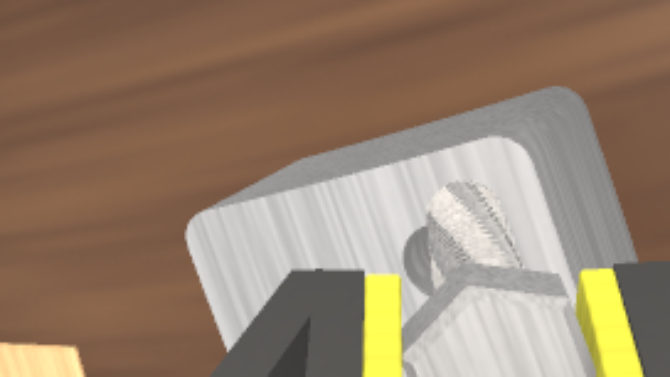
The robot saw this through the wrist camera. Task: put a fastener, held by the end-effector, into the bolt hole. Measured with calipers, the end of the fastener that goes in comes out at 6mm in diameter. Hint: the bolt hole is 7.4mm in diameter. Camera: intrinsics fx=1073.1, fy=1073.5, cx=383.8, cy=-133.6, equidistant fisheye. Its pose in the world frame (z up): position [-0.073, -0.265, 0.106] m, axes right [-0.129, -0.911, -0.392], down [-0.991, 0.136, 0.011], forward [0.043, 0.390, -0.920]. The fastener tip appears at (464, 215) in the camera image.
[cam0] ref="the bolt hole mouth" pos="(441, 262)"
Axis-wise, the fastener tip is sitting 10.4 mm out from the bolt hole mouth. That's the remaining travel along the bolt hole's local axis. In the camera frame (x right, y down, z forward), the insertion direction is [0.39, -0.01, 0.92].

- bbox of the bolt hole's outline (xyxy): [402, 224, 480, 300]
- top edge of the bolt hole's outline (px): (441, 224)
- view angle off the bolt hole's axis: 29.2°
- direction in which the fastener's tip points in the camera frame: [0.00, 0.01, 1.00]
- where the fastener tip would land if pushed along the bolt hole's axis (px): (503, 178)
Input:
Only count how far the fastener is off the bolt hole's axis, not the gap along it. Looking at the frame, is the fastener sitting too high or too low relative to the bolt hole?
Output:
Too high
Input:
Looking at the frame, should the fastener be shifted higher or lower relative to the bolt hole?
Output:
Lower
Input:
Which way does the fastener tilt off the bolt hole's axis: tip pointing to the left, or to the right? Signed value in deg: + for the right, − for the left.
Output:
-23.1
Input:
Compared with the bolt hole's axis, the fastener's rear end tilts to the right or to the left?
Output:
right
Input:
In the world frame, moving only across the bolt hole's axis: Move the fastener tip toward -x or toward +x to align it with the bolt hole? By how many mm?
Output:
8 mm -x
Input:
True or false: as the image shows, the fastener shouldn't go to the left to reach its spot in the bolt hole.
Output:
False
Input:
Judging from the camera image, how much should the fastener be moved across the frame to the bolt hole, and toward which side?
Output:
6 mm toward the left
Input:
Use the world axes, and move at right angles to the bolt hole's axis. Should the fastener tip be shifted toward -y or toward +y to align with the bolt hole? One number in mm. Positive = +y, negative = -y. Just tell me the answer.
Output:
7
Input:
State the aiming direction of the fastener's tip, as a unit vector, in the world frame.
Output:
[0.03, 0.39, -0.92]
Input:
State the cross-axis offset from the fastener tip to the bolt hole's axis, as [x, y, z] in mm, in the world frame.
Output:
[-7.8, 6.7, 0.0]
